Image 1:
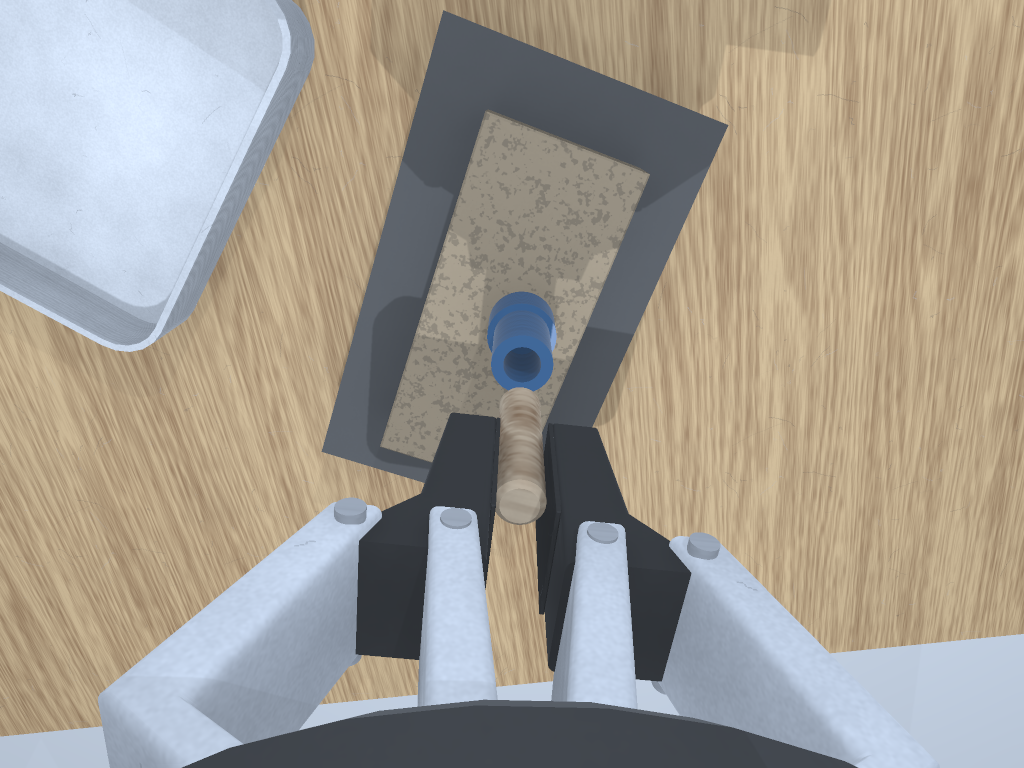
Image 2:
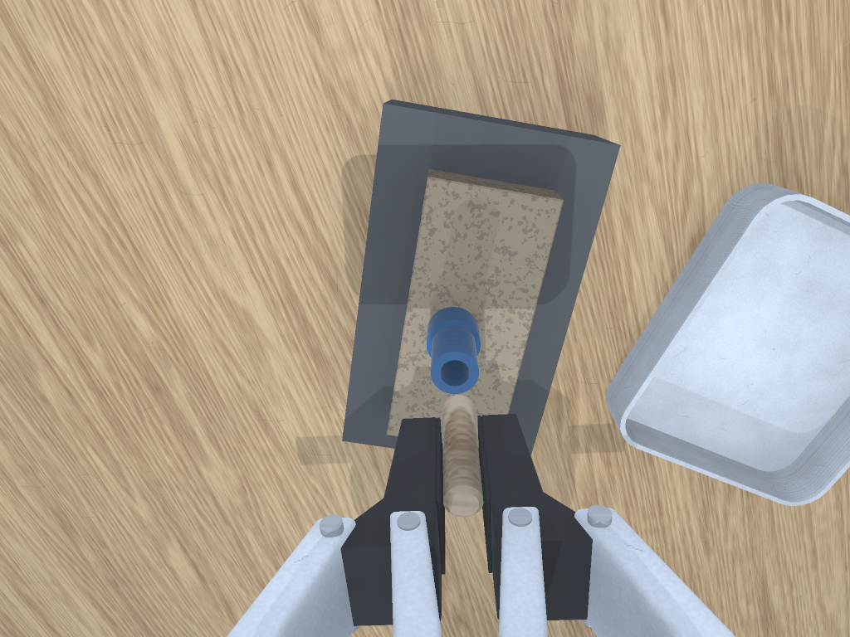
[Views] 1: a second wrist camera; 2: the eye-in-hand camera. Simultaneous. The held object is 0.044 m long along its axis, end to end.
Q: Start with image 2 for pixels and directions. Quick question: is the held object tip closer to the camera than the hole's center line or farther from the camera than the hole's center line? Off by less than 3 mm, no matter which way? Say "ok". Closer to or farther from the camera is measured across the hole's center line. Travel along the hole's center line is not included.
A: ok
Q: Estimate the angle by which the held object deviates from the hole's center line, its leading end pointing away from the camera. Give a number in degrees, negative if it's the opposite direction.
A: 0
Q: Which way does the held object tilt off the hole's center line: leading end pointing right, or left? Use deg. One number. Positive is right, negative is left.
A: 0
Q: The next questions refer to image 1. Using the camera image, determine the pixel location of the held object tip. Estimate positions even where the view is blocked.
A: (519, 403)
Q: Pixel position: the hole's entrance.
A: (522, 364)
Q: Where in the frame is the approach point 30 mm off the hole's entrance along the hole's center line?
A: (522, 413)
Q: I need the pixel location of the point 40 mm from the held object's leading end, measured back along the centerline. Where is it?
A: (519, 494)
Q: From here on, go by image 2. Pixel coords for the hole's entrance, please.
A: (454, 373)
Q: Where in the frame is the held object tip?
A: (458, 406)
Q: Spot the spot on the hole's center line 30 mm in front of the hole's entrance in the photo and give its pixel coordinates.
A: (457, 421)
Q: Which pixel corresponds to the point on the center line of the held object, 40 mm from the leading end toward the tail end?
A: (462, 494)
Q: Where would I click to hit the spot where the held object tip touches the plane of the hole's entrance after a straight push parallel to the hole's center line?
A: (456, 370)
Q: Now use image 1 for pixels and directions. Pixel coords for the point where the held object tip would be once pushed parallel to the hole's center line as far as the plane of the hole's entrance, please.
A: (519, 367)
